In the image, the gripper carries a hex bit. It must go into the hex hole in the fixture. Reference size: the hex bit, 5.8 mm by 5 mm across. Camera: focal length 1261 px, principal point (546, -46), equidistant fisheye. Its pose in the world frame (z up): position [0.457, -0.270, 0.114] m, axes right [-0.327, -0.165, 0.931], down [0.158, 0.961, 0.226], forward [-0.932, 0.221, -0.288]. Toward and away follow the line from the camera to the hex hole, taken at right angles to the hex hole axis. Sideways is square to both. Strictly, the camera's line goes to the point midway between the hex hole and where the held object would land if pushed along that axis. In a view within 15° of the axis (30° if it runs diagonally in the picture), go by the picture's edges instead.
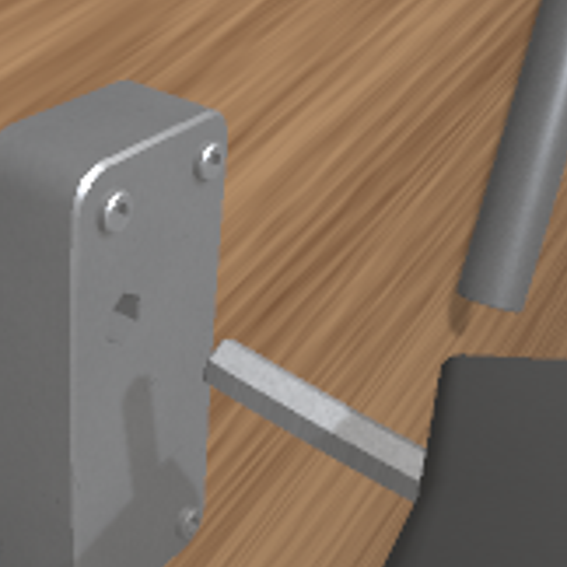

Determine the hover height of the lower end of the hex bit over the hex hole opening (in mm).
11.8

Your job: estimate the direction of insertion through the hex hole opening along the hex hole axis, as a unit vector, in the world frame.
[0.00, 0.00, -1.00]

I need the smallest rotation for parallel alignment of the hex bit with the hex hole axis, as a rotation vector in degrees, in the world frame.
[10, 0, 0]

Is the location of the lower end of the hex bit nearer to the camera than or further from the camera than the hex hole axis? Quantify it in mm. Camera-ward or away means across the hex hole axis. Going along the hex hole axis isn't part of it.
0.7 mm further

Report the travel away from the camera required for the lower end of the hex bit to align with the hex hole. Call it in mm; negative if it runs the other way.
-0.7

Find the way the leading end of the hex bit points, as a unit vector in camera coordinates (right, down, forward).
[-0.89, -0.39, 0.25]

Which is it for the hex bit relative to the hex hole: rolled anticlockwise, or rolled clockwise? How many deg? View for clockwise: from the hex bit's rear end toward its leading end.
Can't tell exactly from this view: somewhere between 19 deg clockwise and 11 deg anticlockwise. I'd look again from closer, or from another side.

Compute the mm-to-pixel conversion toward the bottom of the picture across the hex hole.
9.1

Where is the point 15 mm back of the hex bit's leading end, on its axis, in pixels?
(338, 430)

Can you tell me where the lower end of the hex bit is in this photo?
(216, 359)

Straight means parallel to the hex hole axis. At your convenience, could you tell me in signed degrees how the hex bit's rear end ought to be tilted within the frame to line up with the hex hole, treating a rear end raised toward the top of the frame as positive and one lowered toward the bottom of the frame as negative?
+8°

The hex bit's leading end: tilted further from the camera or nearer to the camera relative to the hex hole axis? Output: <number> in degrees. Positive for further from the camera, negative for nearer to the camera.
-6

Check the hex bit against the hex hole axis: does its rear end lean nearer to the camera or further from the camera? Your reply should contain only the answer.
Further

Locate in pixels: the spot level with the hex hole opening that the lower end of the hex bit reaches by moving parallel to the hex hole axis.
(126, 320)

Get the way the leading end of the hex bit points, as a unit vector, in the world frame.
[-0.01, -0.17, -0.99]

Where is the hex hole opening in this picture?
(123, 318)
